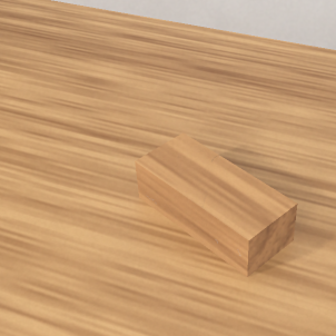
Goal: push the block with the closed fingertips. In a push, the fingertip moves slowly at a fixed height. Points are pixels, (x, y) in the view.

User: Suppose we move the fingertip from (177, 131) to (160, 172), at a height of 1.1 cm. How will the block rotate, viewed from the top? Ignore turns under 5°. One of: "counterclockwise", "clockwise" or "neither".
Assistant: counterclockwise
